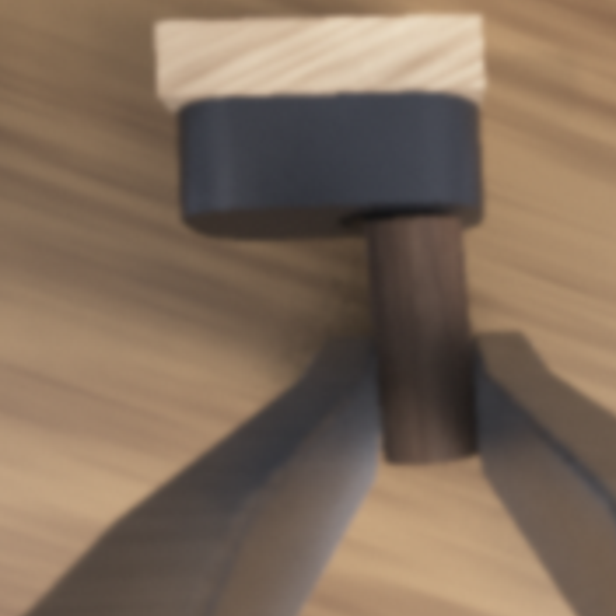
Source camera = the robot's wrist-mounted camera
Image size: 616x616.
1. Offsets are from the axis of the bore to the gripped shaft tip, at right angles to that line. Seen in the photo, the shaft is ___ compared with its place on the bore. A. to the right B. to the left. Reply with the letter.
A

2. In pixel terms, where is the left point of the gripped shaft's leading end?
(364, 226)

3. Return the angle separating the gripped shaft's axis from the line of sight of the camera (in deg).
84 degrees

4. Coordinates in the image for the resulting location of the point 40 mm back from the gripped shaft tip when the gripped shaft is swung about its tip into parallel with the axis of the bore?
(423, 447)

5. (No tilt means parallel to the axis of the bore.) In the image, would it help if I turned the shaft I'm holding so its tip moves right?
Yes

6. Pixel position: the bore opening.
(395, 220)

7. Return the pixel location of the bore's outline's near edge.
(394, 211)

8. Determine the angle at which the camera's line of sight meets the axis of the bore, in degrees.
79 degrees

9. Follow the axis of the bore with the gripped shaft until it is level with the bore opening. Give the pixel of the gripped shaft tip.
(413, 218)

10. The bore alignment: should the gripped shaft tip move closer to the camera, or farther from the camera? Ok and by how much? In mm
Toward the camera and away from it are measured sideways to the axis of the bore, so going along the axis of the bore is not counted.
Unclear from this view: somewhere between 9.0 mm closer and 6.0 mm farther. I'd look again from closer, or from another side.

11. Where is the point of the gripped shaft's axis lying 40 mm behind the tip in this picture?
(430, 445)

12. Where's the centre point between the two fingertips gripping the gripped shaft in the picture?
(426, 383)

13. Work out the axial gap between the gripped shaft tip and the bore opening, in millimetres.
0.9 mm
